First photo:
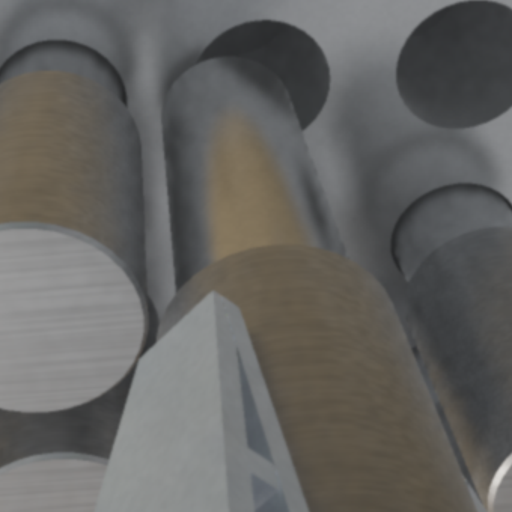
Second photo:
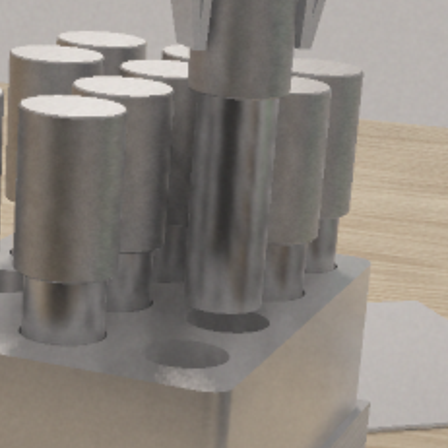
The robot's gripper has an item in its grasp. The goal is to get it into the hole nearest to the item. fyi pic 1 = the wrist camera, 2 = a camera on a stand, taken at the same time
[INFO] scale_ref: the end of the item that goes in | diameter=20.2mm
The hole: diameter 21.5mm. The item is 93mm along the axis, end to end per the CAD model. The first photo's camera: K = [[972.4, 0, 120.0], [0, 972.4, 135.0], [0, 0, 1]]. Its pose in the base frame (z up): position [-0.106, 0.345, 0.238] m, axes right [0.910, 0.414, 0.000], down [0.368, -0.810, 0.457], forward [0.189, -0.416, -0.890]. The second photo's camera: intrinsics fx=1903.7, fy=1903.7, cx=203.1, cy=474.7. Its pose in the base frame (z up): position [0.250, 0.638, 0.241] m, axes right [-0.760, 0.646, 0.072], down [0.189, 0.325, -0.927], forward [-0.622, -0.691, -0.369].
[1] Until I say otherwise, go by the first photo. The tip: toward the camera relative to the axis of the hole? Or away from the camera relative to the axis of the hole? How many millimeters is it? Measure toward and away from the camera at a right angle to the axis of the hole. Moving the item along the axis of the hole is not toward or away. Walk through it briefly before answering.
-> The first photo: tip at [226, 116], hole at [260, 85]
The second photo: tip at [222, 302], hole at [227, 320]
Let g be the gap along the axis, d the offset away from the first photo's camera, and s the offset to the right in the first photo
s ≈ -6.3 mm
In the first photo it looks 3.1 mm out along the axis: 0.43 g + 0.9 d + 0.04 s = 3.1
In the second photo it looks 4.5 mm out along the axis: 0.96 g + 0.03 d - 0.29 s = 4.5
Solving: g = 2.7 mm, d = 2.4 mm
Final answer: away, 2.4 mm
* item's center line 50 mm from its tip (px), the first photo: [271, 319]
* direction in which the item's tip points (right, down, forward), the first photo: [0.00, -0.46, 0.89]
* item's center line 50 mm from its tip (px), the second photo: [237, 106]
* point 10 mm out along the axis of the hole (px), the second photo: [230, 281]
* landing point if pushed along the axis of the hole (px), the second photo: [221, 312]
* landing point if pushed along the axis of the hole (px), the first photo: [224, 109]
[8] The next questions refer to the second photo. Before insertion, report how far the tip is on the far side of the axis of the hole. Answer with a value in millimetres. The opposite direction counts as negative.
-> 6.6
